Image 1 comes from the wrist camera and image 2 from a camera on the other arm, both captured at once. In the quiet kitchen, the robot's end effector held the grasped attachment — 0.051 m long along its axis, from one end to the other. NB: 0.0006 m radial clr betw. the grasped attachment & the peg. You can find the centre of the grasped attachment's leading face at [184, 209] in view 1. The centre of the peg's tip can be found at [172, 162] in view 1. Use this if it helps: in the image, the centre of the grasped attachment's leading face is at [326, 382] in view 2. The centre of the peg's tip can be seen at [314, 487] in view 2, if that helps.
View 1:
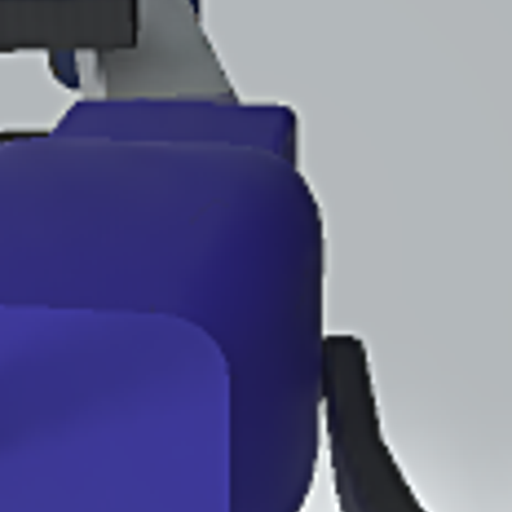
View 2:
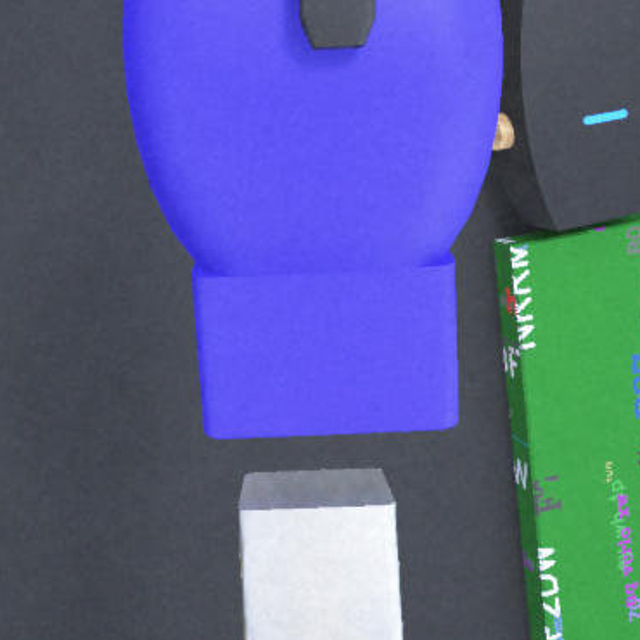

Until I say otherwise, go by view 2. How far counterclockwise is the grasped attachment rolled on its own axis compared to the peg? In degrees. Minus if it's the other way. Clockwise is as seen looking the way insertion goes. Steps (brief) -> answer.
Across its leading end, its midline runs from [212, 388] to [441, 377]
Matched to the peg, that would run from [212, 388] to [440, 377]
So it's rolled about 1° clockwise
=> -1
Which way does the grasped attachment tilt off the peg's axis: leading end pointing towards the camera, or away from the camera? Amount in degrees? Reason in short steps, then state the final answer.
If it were straight, the grasped attachment would be seen about 82° from end-on
It's seen about 66° from end-on
Its back end leans 82 - 66 = 16° towards the camera, so its leading end points away from the camera
=> Away, 16°
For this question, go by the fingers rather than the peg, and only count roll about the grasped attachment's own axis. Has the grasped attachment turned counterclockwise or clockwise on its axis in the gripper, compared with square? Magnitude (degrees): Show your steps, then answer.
Across its leading end, its midline runs from [212, 388] to [441, 377]
Square in the fingers, that would run from [212, 388] to [441, 377]
So it's rolled about 0°
=> 0°
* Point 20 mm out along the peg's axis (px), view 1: [194, 227]
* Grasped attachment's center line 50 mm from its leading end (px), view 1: [75, 438]
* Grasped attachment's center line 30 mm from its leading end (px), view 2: [310, 85]
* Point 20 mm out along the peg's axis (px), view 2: [304, 285]
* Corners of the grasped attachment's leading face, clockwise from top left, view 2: [221, 346], [424, 336], [462, 430], [202, 441]
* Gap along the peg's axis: 10.2 mm
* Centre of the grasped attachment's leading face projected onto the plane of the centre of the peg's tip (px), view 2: [331, 486]
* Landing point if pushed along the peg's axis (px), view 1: [173, 177]
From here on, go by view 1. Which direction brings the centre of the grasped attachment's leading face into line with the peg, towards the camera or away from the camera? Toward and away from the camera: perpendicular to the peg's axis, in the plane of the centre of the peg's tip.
Towards
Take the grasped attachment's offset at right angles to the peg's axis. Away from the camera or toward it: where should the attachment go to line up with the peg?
Toward it
